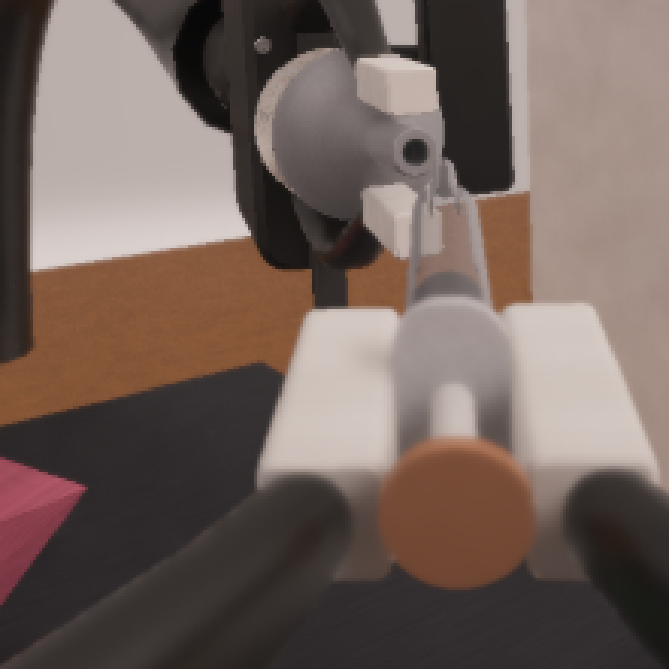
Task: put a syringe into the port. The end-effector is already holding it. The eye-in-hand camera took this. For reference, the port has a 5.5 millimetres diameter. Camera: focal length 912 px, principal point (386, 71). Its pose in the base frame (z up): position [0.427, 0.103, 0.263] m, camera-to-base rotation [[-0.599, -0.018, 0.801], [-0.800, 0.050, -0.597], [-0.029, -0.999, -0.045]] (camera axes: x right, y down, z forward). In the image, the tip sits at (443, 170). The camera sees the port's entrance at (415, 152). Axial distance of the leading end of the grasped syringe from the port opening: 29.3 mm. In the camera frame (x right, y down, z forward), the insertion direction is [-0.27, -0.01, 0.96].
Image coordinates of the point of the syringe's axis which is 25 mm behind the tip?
(445, 224)

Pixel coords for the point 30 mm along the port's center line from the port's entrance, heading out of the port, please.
(470, 171)

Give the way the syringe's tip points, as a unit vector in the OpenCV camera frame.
[0.05, -0.18, 0.98]

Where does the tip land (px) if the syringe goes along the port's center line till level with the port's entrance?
(393, 152)

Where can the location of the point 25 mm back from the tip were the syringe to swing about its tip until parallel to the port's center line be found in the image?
(503, 192)

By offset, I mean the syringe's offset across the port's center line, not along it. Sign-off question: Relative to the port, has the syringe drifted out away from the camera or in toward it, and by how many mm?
In toward the camera, 4.3 mm

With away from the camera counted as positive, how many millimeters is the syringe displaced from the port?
-4.3 mm

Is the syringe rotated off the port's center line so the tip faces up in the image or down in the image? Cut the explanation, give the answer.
Up

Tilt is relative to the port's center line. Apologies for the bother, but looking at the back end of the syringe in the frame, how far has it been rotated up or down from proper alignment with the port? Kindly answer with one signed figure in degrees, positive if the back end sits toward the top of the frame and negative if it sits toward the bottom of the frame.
-15°

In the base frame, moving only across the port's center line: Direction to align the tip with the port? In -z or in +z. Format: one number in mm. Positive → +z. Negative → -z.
-0.4

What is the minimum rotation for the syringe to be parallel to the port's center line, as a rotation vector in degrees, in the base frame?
[4, 8, 18]

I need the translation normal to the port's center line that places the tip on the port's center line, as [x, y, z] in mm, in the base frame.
[-1.6, -4.1, -0.4]

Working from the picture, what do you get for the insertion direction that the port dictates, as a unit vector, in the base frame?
[0.93, -0.36, -0.02]

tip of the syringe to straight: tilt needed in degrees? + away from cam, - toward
-14°
